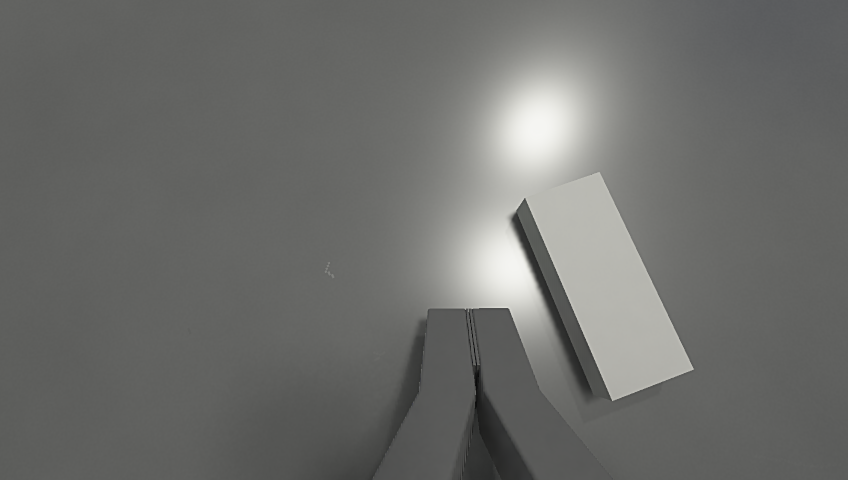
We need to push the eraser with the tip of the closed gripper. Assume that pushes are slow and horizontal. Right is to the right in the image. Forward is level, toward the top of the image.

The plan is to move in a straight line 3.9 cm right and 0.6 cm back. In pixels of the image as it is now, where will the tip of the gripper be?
(622, 355)

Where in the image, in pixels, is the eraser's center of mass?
(596, 282)

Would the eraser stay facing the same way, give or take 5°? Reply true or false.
false

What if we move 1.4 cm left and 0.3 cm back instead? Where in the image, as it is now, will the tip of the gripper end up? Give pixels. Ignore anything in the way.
(414, 341)

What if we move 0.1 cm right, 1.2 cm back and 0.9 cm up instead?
(478, 384)

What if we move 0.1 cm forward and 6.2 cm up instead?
(516, 310)

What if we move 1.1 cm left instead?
(424, 330)

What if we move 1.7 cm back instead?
(469, 402)
